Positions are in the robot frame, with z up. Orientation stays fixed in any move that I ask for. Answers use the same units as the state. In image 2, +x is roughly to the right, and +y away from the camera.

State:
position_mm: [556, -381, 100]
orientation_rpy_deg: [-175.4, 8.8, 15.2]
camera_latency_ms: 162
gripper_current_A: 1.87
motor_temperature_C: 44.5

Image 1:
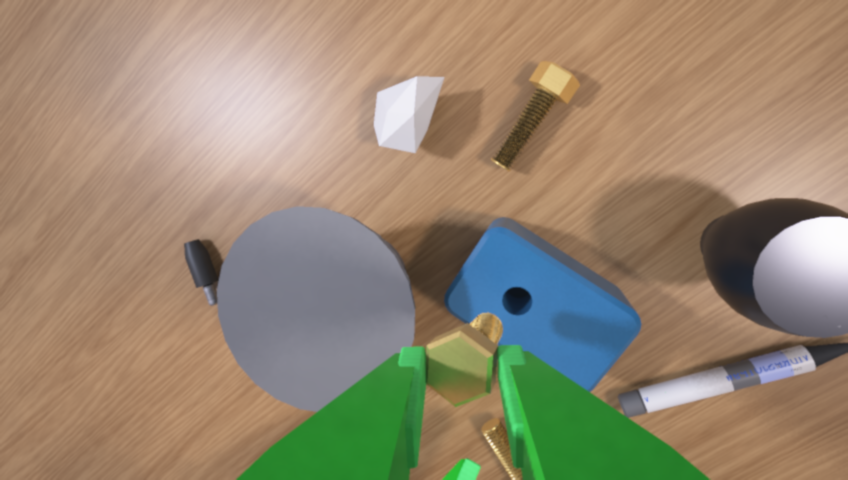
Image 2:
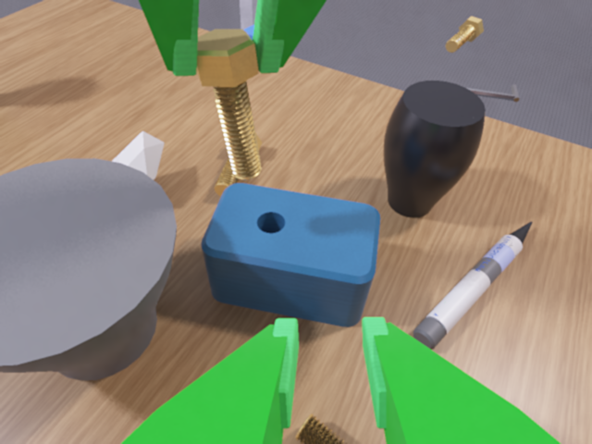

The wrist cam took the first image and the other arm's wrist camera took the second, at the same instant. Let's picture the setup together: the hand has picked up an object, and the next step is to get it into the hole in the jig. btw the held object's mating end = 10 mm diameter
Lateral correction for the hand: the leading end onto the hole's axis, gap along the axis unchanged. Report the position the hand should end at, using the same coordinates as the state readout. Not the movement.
[564, -379, 100]
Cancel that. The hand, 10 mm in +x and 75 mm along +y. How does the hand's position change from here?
[10, 75, 0]
